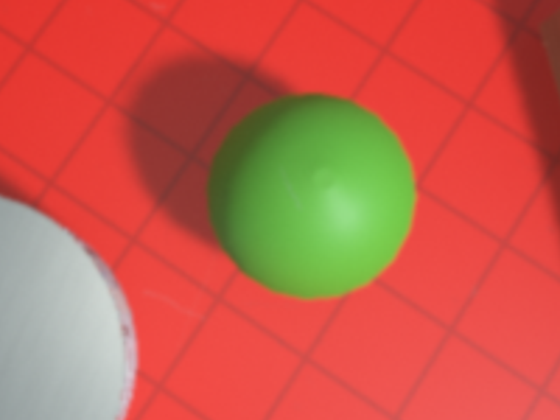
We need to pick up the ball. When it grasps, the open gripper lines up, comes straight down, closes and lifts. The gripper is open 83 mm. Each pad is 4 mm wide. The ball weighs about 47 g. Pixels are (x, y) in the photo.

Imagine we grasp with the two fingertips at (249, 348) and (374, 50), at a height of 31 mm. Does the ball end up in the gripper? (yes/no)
yes
